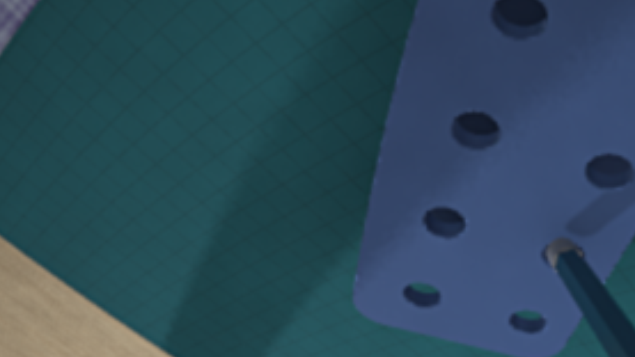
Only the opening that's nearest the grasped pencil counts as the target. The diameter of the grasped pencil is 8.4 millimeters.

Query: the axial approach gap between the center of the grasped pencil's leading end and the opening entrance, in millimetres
3 mm
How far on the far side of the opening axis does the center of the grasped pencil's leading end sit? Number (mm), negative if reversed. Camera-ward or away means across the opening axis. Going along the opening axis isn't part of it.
-6
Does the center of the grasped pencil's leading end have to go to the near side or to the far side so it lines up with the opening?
far side
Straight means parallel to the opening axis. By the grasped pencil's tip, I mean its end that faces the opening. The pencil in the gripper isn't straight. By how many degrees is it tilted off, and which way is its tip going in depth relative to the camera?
32°, tip away from the camera
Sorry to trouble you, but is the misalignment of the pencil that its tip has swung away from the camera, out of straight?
Yes
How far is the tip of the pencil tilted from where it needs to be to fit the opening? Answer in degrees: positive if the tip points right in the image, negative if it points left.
-14°
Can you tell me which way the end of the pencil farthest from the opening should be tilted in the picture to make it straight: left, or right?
Left
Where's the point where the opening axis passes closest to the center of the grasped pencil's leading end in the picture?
(562, 263)
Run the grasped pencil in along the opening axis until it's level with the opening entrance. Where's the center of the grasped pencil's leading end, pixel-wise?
(561, 242)
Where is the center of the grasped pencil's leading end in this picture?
(560, 250)
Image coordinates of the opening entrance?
(563, 255)
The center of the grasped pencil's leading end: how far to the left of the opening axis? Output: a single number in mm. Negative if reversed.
1
